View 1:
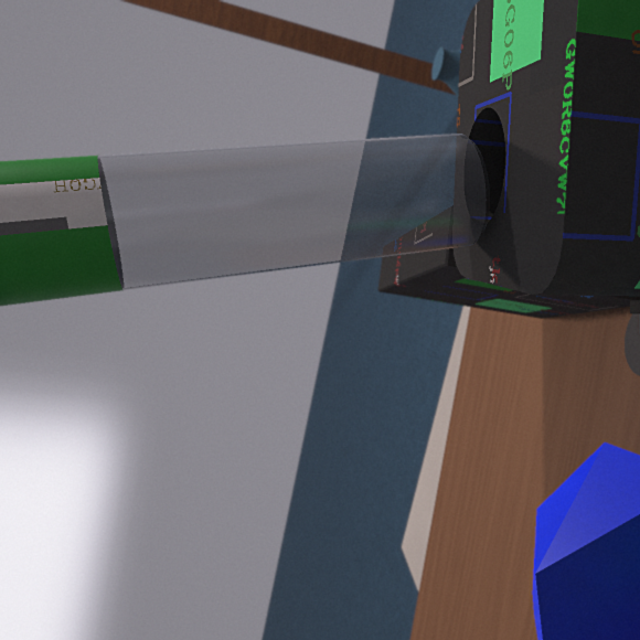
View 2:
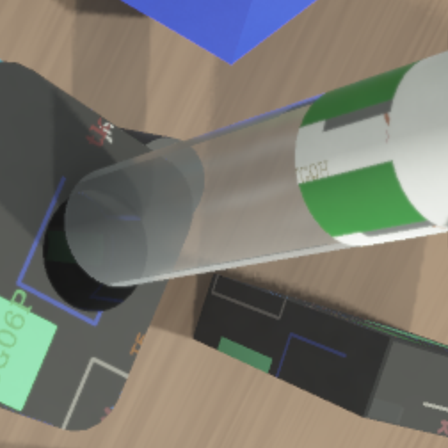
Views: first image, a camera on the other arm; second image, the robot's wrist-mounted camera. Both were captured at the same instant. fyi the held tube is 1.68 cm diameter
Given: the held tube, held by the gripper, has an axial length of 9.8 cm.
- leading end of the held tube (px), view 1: (468, 190)
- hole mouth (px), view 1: (483, 167)
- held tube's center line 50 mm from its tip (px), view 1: (104, 224)
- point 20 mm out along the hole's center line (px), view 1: (352, 157)
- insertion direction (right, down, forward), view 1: [0.94, -0.01, 0.34]
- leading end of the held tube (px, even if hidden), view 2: (112, 228)
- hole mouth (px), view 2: (96, 251)
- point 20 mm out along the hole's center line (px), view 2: (176, 258)
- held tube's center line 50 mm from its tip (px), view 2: (359, 165)
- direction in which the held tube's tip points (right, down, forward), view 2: [-0.57, 0.00, 0.82]
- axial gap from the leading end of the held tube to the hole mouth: 2 mm
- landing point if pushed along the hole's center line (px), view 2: (103, 227)
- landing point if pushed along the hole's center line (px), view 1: (482, 191)
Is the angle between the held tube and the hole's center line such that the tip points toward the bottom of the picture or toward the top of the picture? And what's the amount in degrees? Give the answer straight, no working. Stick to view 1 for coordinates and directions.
up, 8.1°
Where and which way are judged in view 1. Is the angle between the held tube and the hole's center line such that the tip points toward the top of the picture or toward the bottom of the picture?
up
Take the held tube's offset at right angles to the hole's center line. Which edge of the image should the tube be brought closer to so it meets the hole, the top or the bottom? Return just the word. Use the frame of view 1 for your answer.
top
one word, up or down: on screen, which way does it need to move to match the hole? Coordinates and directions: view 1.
up
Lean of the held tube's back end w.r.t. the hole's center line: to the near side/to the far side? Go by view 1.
near side
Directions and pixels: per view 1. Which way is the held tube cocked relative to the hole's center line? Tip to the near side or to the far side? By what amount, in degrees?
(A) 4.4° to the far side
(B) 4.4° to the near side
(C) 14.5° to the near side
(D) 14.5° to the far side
A
